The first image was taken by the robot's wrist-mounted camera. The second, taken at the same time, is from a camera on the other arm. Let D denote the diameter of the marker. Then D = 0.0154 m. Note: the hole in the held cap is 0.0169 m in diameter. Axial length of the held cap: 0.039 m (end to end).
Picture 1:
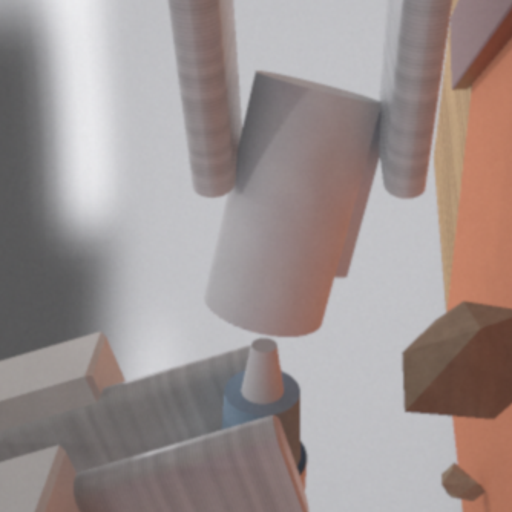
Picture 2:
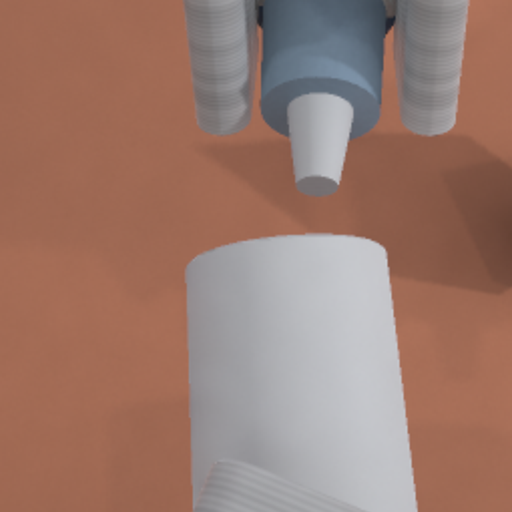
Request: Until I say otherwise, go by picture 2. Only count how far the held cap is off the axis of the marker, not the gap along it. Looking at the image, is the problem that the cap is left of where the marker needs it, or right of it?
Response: It's left of it.
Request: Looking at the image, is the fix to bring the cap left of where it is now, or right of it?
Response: The fix is to bring it right.
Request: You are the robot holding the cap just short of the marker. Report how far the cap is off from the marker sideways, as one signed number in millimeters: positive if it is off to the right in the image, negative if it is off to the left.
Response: -3 mm
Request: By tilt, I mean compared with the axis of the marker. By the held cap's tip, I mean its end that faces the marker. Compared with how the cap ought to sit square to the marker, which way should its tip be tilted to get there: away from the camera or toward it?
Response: Away from the camera
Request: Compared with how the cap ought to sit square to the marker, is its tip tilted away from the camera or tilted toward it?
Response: Toward it
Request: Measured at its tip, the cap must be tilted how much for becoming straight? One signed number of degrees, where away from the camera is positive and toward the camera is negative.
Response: +11°
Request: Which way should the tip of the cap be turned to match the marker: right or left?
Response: Right
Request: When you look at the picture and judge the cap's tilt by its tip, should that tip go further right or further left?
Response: The tip should go further right.
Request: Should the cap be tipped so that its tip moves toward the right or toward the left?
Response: Its tip should move toward the right.
